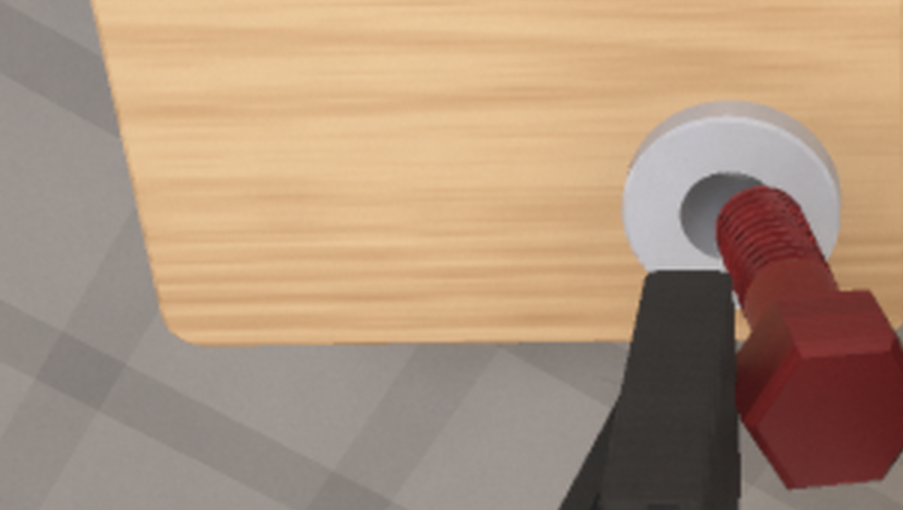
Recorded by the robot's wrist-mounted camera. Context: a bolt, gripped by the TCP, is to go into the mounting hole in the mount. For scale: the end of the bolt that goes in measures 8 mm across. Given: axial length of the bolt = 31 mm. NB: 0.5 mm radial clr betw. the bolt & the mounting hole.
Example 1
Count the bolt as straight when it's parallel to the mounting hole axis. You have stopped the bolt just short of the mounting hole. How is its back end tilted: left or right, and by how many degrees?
Right, 14°

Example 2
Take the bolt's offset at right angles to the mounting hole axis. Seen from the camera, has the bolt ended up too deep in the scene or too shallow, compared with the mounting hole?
Too shallow

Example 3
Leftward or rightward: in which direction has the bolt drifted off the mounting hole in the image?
Rightward

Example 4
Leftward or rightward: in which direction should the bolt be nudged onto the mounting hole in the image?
Leftward

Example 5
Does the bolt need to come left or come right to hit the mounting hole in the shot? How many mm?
Left, 2 mm

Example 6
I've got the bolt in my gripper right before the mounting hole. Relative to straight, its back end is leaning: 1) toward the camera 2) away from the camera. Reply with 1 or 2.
1

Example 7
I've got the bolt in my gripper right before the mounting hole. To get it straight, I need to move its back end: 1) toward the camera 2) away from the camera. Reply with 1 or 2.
2
